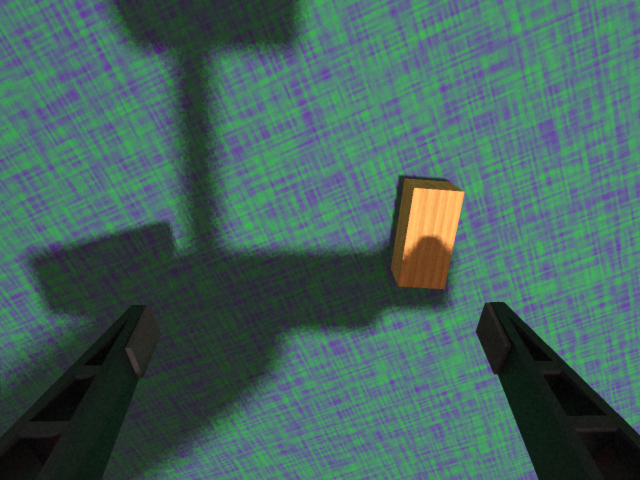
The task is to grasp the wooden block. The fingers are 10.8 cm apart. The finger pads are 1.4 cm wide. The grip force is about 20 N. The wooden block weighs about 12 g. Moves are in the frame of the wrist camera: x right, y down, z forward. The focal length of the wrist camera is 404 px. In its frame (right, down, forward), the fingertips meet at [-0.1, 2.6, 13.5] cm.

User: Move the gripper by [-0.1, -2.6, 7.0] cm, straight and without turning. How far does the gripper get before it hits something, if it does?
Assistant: About 5.1 cm

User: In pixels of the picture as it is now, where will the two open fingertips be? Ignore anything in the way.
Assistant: [211, 241] and [424, 239]

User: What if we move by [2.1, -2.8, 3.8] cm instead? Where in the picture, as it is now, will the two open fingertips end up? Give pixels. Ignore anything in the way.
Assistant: [241, 236] and [494, 234]

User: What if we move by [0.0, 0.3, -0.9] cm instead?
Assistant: [143, 335] and [489, 332]
